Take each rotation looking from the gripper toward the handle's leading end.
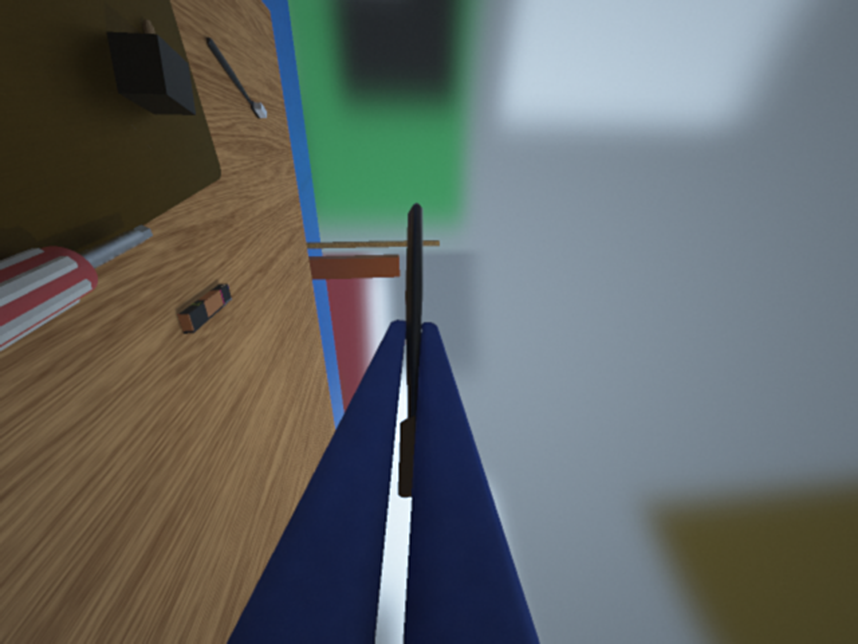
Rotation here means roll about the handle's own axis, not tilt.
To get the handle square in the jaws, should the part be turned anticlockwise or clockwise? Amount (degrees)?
anticlockwise, 29 deg
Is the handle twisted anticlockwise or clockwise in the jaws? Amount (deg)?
clockwise, 29 deg
